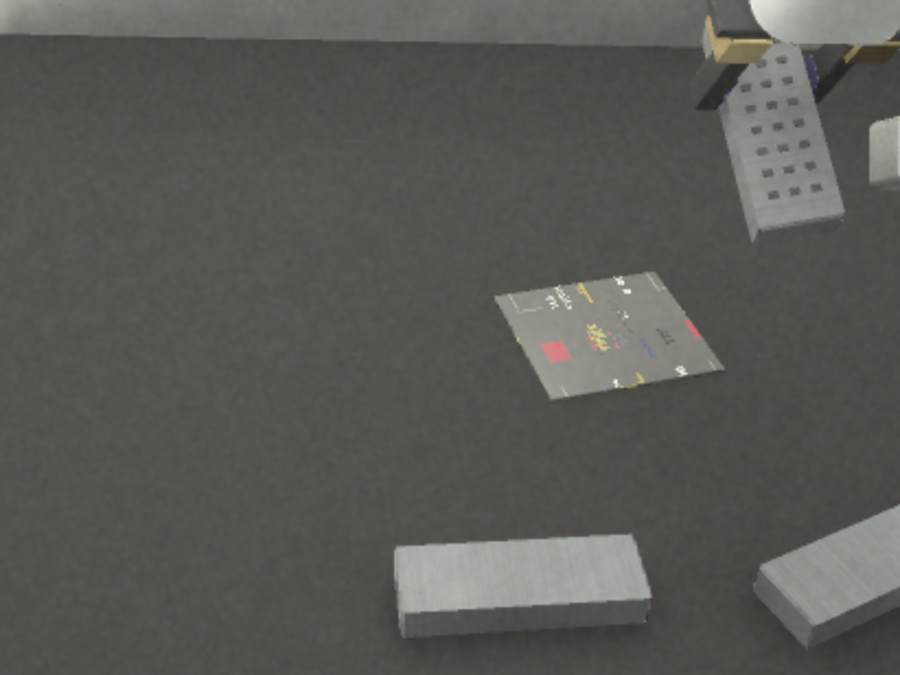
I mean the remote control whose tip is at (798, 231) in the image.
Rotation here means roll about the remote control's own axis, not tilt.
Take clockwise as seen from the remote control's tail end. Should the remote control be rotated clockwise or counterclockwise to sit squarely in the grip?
Counterclockwise

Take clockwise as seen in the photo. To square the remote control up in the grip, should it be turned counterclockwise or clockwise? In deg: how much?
Clockwise, 17.8°

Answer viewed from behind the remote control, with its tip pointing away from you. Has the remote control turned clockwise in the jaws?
Yes
